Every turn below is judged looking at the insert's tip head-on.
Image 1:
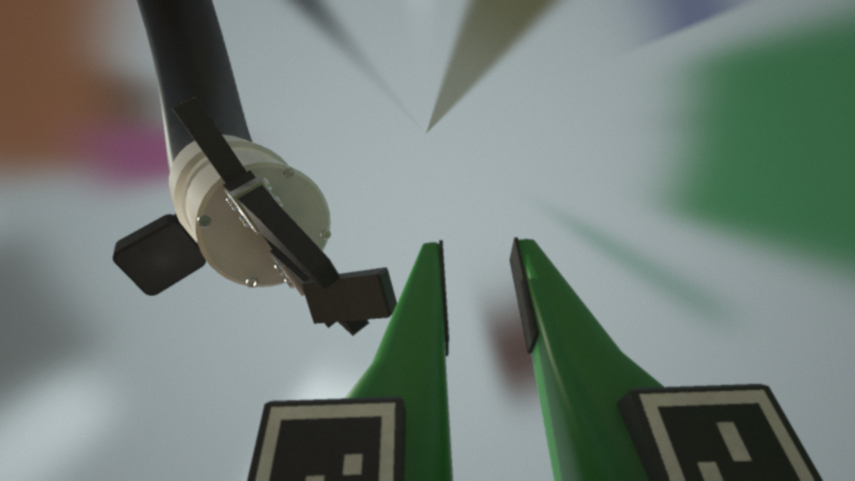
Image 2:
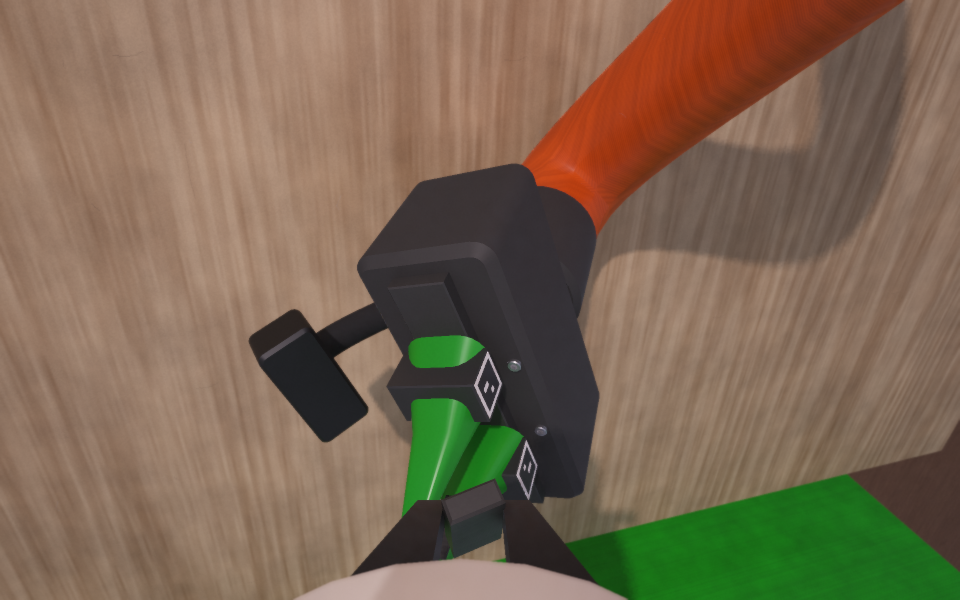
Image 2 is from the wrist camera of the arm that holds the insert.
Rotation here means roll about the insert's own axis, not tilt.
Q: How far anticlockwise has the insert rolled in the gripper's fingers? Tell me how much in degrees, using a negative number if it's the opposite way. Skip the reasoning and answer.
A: -22.4
